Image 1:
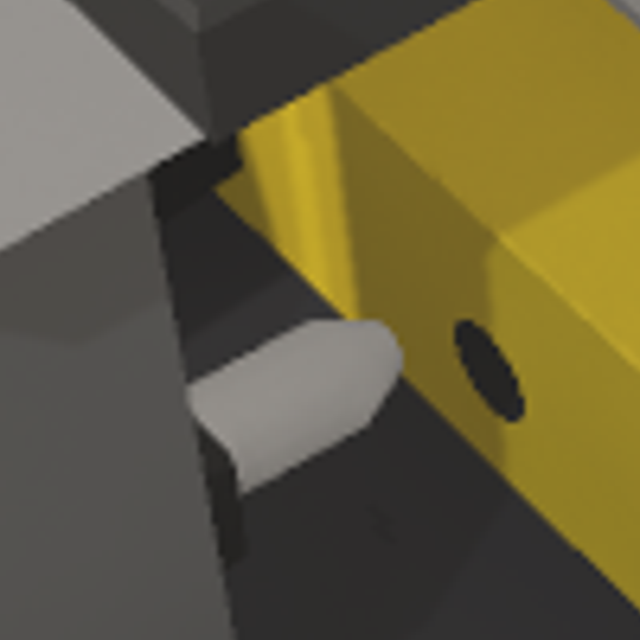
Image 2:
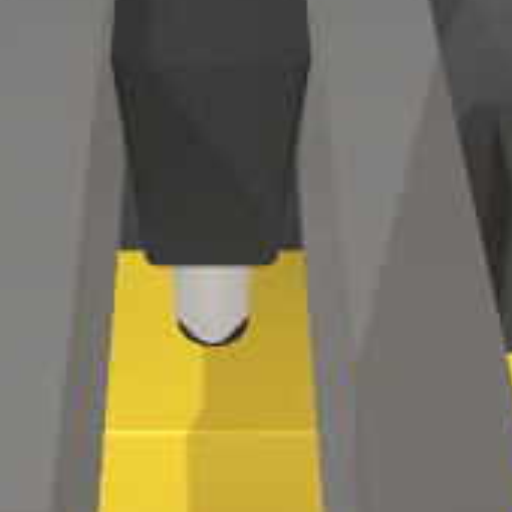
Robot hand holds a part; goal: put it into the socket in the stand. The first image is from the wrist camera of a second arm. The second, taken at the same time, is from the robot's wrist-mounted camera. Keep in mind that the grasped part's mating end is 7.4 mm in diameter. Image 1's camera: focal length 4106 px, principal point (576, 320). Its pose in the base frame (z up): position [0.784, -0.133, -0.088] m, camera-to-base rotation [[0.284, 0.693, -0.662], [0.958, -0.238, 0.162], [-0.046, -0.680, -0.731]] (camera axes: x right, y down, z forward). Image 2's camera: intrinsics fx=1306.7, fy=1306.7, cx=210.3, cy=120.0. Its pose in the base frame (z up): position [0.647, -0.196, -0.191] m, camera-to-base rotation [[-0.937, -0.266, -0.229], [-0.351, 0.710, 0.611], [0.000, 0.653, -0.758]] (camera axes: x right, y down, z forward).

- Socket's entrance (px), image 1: (489, 371)
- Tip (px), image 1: (387, 346)
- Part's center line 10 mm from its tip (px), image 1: (254, 419)
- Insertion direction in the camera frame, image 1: [0.80, -0.47, 0.38]
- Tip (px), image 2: (211, 328)
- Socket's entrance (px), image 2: (212, 318)
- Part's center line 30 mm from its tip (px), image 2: (211, 100)
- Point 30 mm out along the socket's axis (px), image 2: (213, 101)
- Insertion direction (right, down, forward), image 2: [0.00, 0.76, 0.65]
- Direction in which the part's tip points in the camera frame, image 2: [0.00, 0.73, 0.68]
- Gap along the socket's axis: 0.7 cm
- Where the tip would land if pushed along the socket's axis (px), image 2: (211, 376)
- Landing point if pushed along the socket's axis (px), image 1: (482, 291)
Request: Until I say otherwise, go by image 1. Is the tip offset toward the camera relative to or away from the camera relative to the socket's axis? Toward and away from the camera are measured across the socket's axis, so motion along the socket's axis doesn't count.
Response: Toward
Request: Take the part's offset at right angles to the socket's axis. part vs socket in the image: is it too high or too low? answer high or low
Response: high
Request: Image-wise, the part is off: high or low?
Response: High
